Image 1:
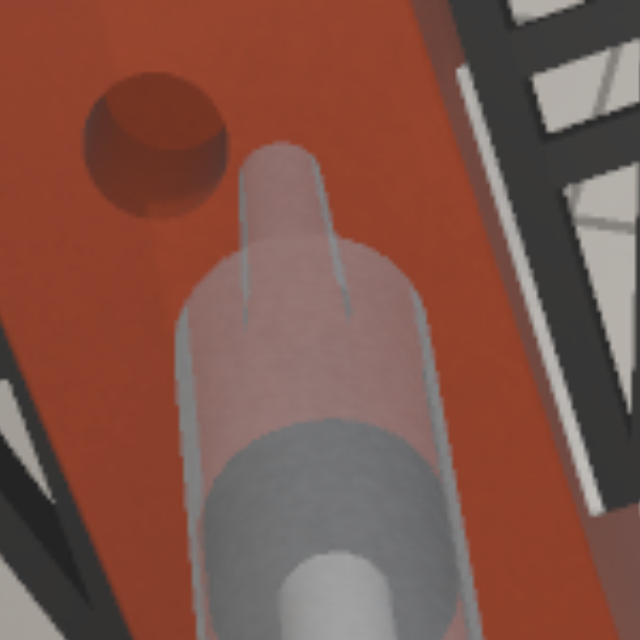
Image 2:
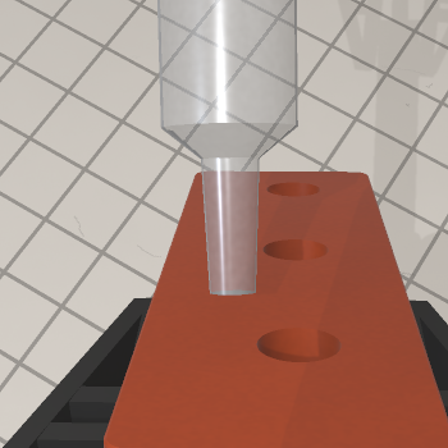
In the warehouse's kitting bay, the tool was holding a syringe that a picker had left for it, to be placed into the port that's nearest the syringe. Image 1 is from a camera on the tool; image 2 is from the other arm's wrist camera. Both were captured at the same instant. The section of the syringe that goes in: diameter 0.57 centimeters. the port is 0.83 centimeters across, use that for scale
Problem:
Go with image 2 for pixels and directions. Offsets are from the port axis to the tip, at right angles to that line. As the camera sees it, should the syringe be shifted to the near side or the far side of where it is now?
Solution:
the near side
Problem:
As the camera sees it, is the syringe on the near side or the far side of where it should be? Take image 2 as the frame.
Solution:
the far side
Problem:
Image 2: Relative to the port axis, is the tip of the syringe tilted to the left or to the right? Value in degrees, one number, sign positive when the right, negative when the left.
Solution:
1
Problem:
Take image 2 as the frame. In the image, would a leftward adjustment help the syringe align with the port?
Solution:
No
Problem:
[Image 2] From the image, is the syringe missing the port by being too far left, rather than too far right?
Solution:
Yes
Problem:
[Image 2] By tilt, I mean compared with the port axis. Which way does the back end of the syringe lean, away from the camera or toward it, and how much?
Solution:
Away from the camera, 15 degrees.
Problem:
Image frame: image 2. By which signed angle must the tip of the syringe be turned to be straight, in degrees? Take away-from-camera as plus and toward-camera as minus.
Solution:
+15°
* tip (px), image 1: (279, 180)
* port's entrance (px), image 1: (155, 146)
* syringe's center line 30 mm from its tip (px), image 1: (322, 506)
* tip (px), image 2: (232, 292)
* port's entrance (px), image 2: (298, 344)
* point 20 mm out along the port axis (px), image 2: (302, 142)
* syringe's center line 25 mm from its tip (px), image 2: (227, 33)
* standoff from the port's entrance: 4.3 mm
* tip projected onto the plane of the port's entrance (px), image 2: (233, 332)
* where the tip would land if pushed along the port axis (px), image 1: (282, 156)
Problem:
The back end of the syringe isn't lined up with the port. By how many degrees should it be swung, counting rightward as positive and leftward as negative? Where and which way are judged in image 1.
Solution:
-9°
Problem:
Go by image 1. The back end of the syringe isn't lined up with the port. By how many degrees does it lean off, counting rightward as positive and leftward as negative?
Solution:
+9°
